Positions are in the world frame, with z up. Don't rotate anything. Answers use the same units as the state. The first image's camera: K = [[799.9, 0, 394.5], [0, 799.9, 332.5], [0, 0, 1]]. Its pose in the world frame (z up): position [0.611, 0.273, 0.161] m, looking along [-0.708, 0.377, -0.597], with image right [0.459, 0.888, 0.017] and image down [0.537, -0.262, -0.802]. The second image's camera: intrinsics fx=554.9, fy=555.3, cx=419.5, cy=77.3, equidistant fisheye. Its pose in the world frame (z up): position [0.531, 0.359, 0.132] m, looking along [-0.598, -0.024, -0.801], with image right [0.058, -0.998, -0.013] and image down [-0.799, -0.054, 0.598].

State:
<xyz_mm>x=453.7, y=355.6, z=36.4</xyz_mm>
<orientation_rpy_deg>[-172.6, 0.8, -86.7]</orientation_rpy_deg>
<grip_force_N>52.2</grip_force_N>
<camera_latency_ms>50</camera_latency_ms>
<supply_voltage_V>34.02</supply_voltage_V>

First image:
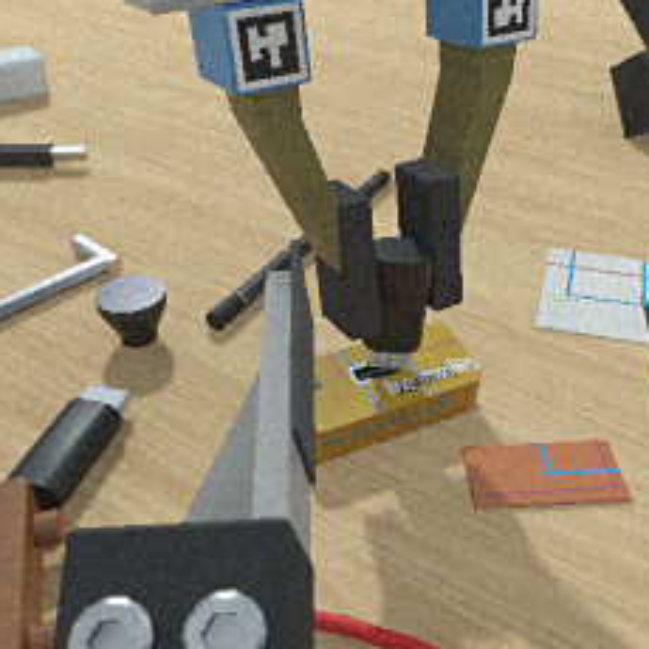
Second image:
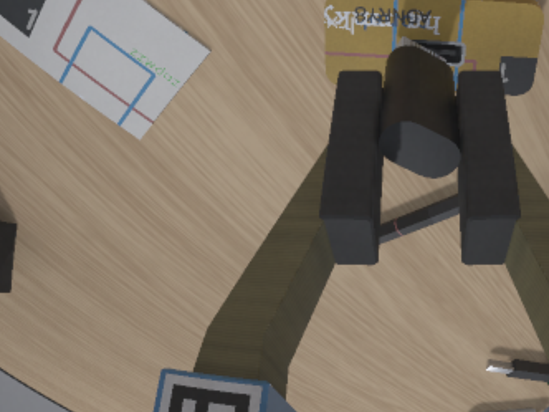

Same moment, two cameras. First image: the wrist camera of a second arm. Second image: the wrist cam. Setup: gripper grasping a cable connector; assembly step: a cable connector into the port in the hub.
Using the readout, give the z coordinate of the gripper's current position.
36.4 mm
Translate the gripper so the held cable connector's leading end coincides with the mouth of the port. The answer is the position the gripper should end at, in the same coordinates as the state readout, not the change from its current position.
x=453.2, y=351.5, z=34.6
